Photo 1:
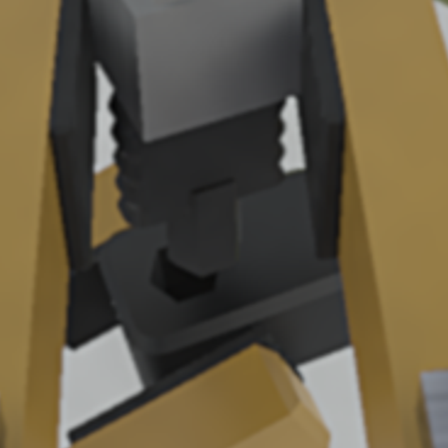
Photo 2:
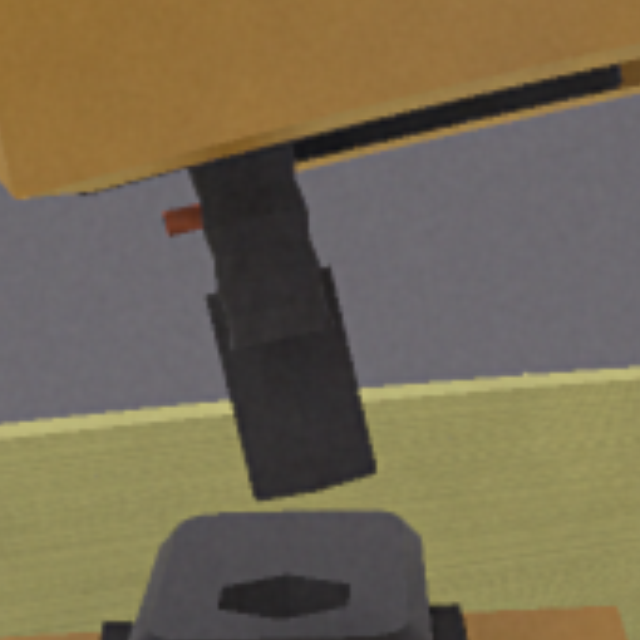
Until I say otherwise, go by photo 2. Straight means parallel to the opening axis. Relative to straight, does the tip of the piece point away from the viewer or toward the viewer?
toward
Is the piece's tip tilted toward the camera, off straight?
Yes.
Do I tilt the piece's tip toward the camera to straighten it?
No.
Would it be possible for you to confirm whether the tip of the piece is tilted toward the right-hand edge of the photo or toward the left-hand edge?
It is tilted toward the right-hand edge.
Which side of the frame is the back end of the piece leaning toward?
Left
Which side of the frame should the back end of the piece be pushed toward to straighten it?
Right
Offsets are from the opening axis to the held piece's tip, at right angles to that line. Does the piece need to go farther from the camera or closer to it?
Closer to the camera, by 2.1 mm.
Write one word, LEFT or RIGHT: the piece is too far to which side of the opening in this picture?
RIGHT
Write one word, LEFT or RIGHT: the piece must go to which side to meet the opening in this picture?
LEFT
